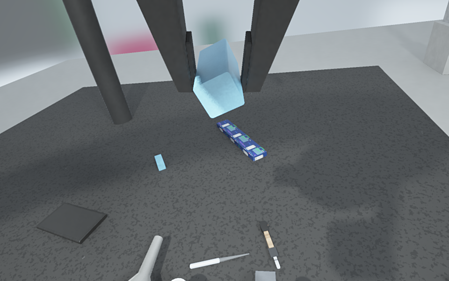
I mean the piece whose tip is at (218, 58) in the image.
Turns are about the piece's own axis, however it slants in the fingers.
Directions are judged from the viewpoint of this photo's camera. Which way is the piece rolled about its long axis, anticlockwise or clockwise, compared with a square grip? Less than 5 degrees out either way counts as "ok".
anticlockwise

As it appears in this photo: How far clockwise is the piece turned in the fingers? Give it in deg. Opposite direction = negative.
-27

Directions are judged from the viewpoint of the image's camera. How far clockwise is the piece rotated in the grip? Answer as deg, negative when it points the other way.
-27

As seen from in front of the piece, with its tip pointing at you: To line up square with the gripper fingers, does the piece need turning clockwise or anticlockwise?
anticlockwise
